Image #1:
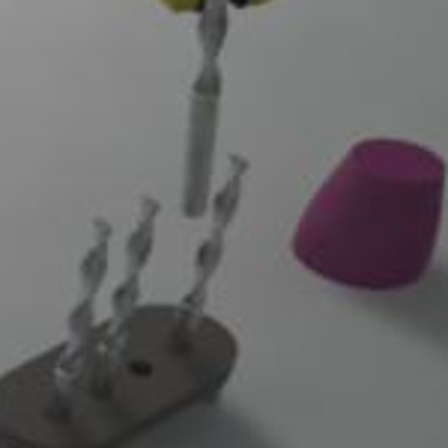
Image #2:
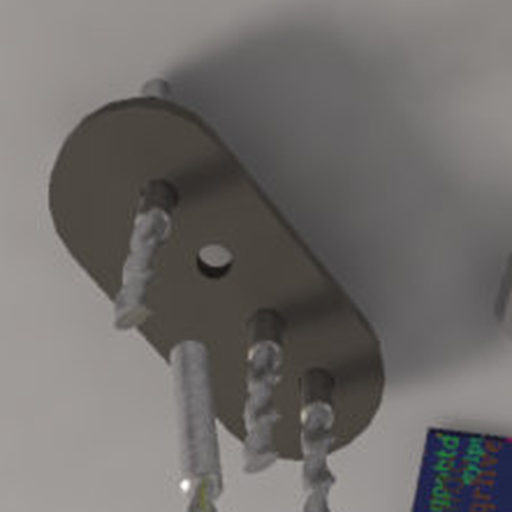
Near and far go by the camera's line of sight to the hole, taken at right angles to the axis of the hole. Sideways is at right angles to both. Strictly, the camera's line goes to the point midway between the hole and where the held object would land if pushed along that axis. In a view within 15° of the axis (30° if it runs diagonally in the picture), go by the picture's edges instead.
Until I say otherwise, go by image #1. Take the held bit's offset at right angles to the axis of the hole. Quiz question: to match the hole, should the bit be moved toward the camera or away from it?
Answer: Toward it

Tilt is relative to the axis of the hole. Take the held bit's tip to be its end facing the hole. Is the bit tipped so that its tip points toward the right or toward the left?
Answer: Its tip points toward the right.

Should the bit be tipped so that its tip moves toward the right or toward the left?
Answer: Its tip should move toward the left.

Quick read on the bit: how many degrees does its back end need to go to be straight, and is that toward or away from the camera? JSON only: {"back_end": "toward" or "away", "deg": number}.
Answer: {"back_end": "away", "deg": 10}

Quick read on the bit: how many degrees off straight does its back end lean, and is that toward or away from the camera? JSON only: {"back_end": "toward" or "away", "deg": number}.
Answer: {"back_end": "toward", "deg": 10}

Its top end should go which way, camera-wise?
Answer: Away from the camera.

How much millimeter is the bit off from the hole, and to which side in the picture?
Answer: 1.2 mm to the right

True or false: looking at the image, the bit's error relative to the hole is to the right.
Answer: True

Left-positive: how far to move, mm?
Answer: 1.2 mm
